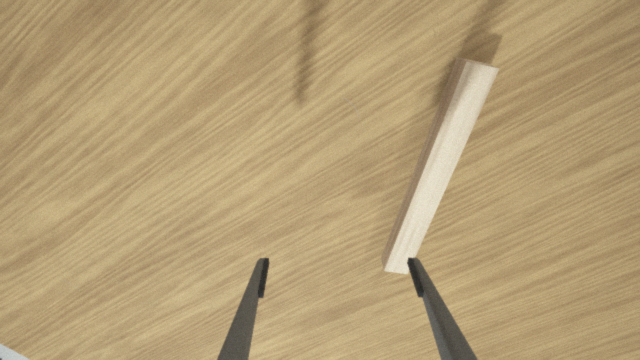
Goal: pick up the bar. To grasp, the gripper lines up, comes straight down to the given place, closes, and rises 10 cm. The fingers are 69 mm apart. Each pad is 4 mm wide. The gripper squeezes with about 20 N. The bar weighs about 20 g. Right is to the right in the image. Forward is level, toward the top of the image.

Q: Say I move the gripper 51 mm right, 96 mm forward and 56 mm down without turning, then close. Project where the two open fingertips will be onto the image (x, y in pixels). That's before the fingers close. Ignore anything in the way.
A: (369, 38) and (506, 38)

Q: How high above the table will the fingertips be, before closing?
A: 4 mm

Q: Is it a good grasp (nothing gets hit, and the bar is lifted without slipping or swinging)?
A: No.

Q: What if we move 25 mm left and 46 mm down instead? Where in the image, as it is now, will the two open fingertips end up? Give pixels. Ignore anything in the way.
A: (238, 208) and (350, 208)

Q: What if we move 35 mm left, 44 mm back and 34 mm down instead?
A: (226, 273) and (332, 273)

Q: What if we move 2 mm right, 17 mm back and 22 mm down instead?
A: (280, 254) and (398, 254)

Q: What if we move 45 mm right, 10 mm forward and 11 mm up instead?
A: (363, 260) and (514, 260)

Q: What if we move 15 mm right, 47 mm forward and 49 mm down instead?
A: (301, 134) and (424, 134)

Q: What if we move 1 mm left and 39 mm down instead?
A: (275, 213) and (389, 213)

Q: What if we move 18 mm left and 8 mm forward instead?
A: (231, 247) and (372, 247)
